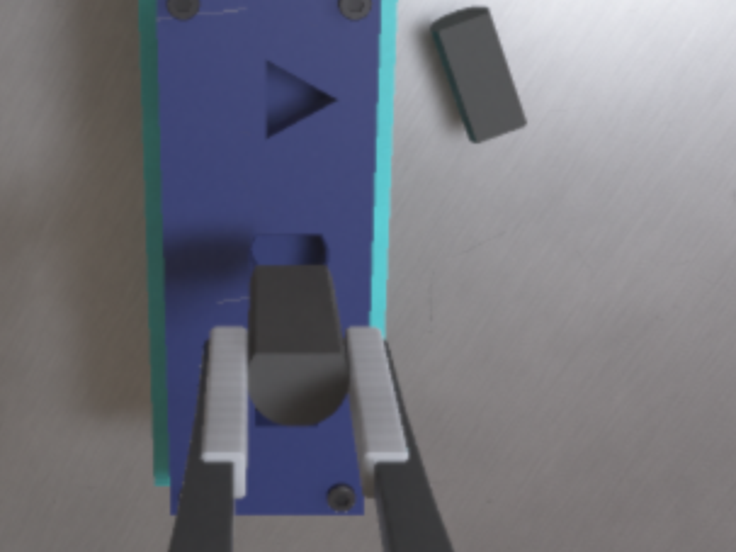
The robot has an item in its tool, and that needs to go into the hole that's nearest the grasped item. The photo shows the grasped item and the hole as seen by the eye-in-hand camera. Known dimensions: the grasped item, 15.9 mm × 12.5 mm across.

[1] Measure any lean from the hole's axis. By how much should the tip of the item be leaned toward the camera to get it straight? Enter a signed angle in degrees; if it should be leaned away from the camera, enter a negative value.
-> 4°

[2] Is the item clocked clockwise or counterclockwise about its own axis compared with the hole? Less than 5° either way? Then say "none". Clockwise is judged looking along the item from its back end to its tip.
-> none

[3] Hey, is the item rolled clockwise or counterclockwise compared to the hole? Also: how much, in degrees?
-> 0°

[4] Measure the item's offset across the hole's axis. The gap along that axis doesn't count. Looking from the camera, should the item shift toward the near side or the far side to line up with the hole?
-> Far side

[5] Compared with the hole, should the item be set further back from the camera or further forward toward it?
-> Further back
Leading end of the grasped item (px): (291, 287)
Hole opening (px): (288, 256)
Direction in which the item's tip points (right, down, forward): [0.01, -0.20, 0.98]
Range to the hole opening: 20.7 cm
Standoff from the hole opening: 25.1 mm
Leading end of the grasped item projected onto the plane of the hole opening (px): (286, 229)
